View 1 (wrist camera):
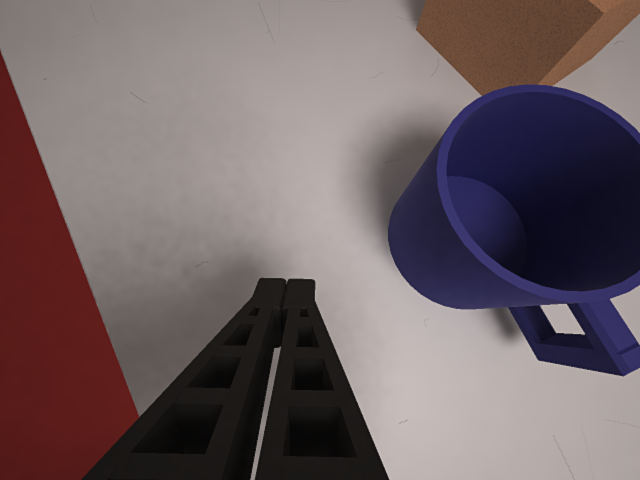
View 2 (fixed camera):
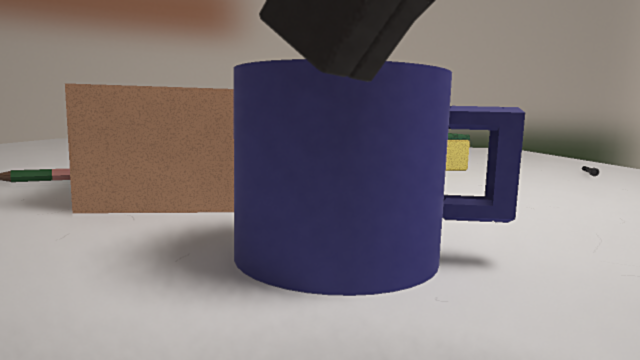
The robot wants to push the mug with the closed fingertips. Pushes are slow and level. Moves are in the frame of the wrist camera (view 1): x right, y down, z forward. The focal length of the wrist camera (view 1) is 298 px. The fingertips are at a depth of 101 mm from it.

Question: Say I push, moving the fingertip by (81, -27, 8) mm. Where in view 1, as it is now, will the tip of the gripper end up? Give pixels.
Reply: (509, 218)

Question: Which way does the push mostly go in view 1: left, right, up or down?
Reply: right

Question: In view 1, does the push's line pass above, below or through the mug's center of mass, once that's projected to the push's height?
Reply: Through it

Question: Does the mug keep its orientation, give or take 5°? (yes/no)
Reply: yes
